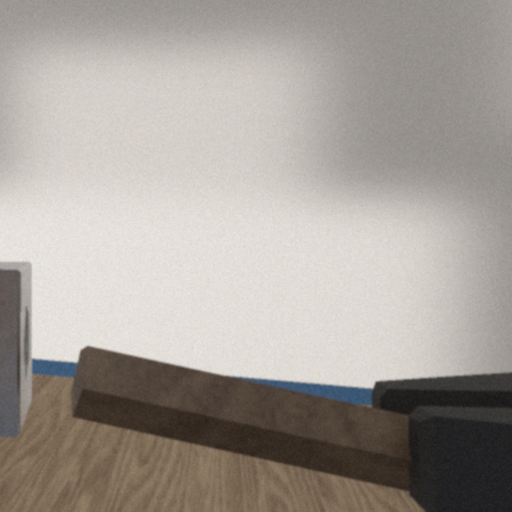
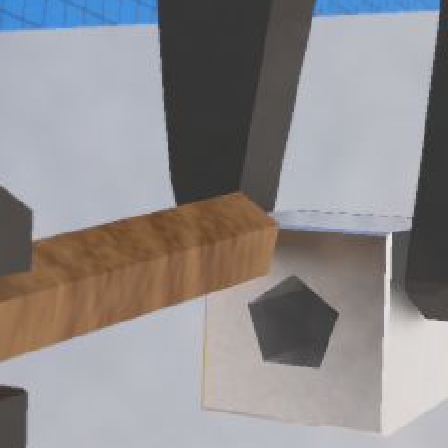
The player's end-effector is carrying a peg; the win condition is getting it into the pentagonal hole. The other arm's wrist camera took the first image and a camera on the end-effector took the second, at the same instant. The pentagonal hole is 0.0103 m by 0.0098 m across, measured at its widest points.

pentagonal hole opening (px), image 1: (26, 341)
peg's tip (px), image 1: (78, 378)
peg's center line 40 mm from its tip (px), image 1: (397, 448)
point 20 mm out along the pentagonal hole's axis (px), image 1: (175, 345)
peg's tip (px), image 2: (243, 236)
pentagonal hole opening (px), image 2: (292, 324)
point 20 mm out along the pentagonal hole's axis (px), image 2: (219, 347)
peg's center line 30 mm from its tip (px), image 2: (52, 289)
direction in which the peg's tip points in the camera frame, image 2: [0.67, -0.07, 0.74]
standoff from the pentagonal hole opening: 7.2 mm
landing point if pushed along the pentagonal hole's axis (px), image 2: (268, 232)
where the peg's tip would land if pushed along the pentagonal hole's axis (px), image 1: (20, 376)
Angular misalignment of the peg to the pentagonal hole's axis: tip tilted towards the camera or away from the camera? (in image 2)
towards
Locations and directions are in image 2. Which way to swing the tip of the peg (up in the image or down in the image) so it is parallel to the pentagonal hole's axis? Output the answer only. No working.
down
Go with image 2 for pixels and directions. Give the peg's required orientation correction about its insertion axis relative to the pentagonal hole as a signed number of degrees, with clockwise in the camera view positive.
3°
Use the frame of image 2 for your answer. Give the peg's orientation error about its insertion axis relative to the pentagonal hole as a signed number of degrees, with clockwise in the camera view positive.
-3°
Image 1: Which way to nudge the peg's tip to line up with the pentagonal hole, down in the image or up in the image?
up
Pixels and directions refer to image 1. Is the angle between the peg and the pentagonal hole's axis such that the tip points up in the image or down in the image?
up
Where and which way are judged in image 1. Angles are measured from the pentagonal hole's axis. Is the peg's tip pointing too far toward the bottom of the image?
No
